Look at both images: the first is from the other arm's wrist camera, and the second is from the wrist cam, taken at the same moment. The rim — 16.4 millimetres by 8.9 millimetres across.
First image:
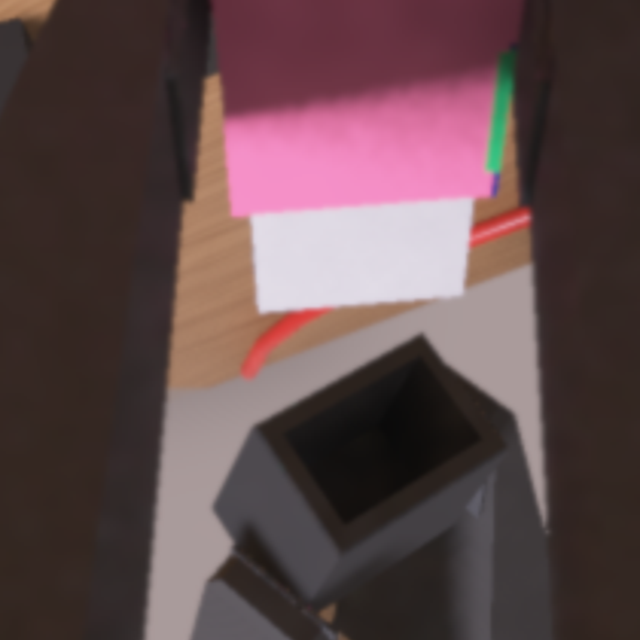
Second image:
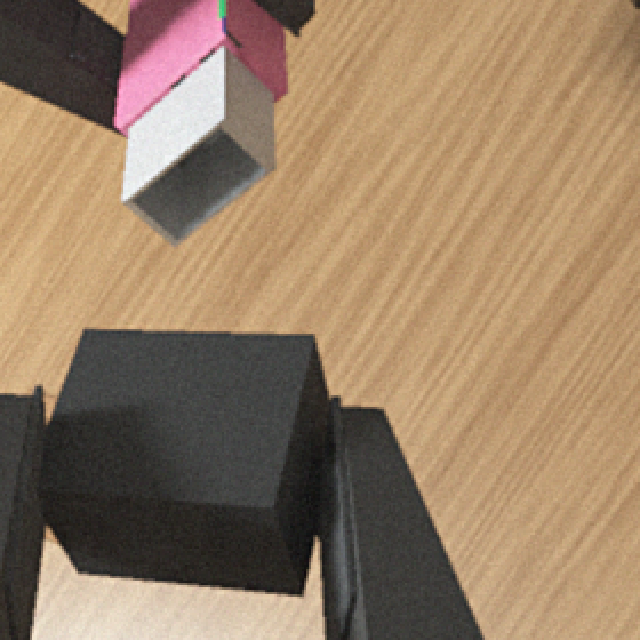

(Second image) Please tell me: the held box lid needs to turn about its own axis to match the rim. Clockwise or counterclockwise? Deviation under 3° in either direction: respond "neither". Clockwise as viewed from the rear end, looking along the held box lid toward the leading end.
counterclockwise
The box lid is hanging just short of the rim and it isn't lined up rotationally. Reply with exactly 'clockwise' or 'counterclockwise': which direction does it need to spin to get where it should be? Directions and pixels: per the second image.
counterclockwise
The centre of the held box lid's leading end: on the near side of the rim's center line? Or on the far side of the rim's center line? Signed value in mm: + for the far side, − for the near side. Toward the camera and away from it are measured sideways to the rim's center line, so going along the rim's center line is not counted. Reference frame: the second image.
-2
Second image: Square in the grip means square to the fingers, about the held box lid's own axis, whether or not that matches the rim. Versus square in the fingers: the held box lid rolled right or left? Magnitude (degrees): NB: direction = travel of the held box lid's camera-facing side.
16° left
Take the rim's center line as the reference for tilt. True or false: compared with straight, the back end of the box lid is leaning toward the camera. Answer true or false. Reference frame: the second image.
false
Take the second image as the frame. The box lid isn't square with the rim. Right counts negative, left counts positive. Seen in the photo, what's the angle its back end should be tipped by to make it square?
-12°
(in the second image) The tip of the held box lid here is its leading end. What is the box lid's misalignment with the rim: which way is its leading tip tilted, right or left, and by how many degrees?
Right, 12 degrees
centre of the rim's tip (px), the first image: (355, 254)
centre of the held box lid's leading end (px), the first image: (384, 436)
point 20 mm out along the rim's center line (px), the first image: (353, 367)
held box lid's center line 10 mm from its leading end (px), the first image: (355, 481)
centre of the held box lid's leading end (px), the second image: (214, 380)
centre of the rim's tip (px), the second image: (198, 186)
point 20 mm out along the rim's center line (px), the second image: (194, 296)
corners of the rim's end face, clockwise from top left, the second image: (121, 203), (223, 118), (276, 168), (174, 247)
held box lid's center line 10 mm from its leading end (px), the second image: (189, 466)
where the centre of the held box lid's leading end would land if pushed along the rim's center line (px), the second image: (217, 170)
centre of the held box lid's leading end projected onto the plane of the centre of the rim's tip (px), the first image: (393, 252)
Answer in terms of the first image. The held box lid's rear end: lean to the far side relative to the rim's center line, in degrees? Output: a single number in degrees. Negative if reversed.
-4
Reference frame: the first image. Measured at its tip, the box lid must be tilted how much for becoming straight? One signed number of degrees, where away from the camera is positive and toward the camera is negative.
-4°
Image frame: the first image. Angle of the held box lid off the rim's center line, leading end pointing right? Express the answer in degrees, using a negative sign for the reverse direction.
16
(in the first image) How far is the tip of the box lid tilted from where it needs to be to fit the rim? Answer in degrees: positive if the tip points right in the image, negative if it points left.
+16°
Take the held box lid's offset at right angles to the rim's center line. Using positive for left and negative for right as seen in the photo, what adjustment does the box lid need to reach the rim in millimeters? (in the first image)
+3 mm
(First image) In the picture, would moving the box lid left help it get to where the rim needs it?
Yes
